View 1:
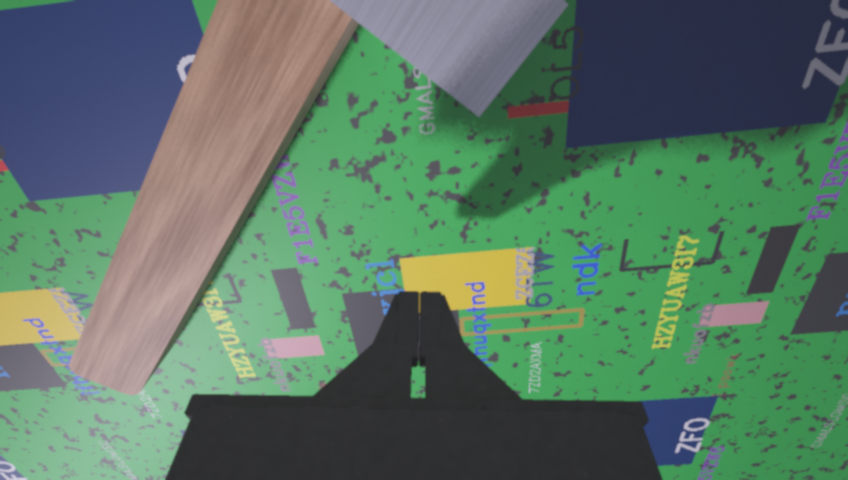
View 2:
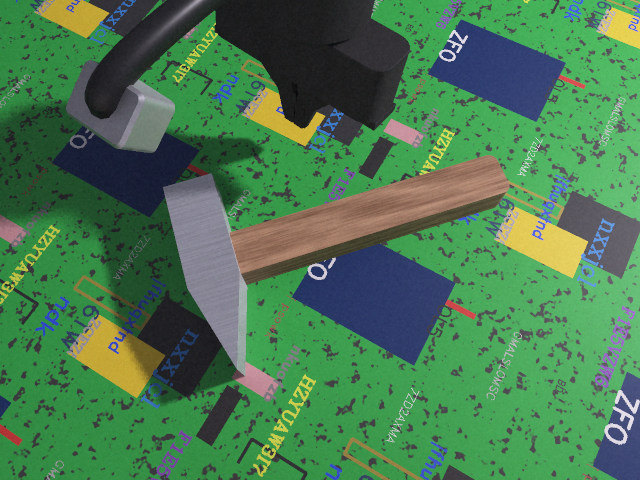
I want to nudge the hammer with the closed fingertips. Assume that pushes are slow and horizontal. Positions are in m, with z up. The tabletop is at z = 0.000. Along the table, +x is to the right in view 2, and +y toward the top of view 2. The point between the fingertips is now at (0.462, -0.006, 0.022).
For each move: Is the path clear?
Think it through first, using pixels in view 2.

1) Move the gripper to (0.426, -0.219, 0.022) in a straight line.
Path of the gripper's tip: (296, 120) to (223, 453)
Height above the table: 0.022 m to 0.022 m
After 0.066 m, a finger hits the hammer at (287, 215).
Answer: No
